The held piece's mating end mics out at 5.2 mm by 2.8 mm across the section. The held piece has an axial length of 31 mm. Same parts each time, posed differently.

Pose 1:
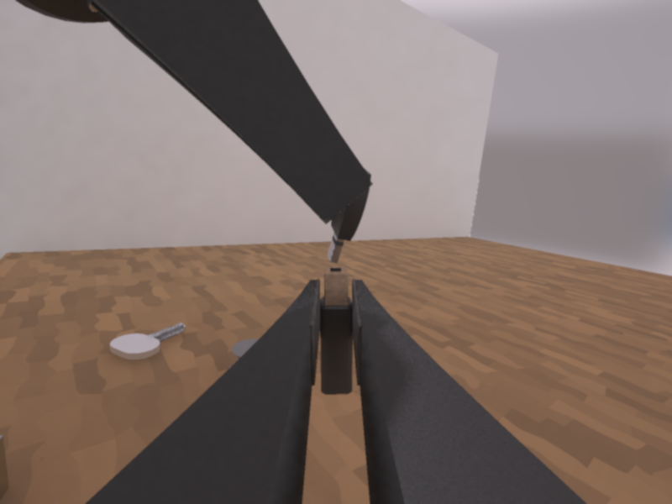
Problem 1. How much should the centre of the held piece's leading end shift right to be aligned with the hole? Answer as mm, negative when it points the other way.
1.1
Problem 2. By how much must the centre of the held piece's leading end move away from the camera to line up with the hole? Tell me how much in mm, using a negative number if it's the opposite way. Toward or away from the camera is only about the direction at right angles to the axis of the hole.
-0.6
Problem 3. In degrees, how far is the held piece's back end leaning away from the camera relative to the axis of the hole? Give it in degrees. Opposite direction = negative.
-15
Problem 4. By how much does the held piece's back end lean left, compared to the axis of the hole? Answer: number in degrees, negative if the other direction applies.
-16
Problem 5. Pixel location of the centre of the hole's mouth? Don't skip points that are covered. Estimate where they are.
(335, 269)

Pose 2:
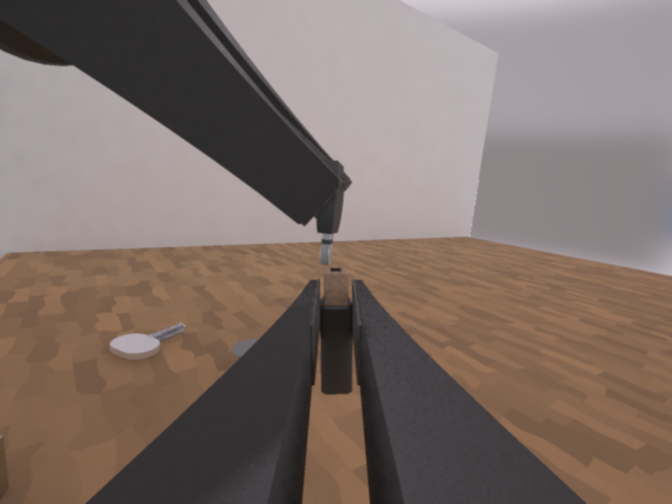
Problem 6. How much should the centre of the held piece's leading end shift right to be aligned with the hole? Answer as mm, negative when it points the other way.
3.4
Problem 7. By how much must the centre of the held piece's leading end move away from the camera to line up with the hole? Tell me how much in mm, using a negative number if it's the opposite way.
5.7
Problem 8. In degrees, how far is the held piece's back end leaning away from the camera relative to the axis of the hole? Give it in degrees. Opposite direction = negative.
3
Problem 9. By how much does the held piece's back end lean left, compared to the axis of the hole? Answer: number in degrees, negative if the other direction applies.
-5
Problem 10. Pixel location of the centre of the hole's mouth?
(335, 269)

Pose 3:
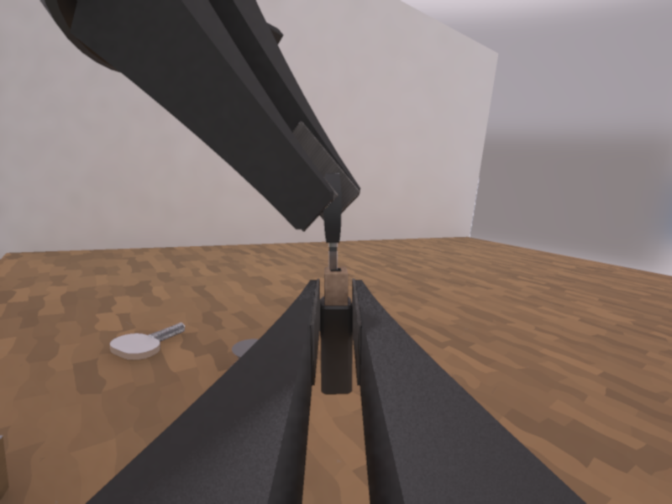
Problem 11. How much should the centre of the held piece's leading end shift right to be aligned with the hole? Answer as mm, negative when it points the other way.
0.8
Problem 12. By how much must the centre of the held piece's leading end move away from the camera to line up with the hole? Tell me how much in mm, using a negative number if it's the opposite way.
-1.5
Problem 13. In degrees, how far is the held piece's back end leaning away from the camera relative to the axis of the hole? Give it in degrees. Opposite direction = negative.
-4
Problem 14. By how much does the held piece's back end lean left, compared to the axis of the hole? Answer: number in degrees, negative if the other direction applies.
0
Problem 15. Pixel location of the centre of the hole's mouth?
(335, 269)

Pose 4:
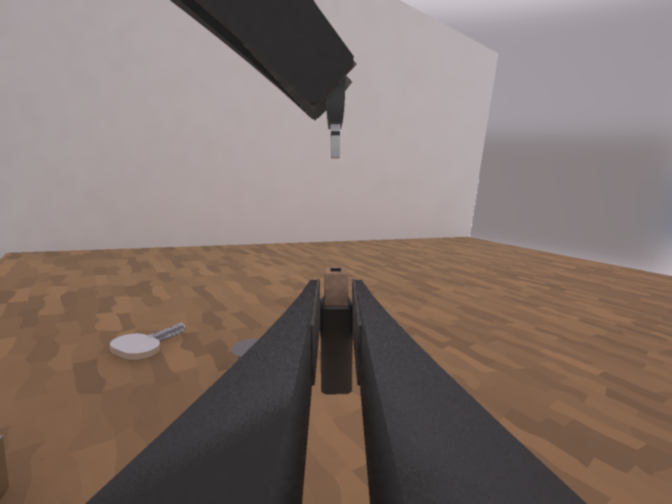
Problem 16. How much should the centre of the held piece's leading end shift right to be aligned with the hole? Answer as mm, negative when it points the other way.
0.0
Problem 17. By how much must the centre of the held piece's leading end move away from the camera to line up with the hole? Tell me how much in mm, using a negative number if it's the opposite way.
0.0
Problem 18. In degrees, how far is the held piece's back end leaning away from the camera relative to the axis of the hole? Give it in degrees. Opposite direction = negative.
0
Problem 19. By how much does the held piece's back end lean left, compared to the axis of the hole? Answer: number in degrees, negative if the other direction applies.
0
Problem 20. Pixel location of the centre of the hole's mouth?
(335, 269)

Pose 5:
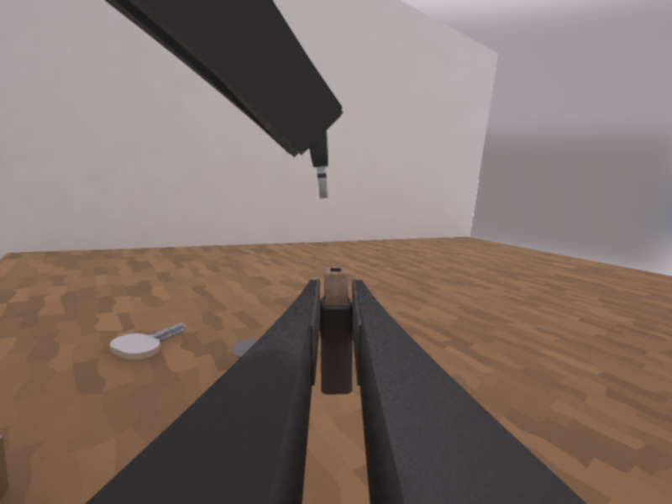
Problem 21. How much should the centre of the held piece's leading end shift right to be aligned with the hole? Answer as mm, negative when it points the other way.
3.6
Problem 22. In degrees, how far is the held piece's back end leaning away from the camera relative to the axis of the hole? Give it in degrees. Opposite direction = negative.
-4
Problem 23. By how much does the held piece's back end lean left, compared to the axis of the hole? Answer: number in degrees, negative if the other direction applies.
5
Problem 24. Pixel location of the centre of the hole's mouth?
(335, 269)
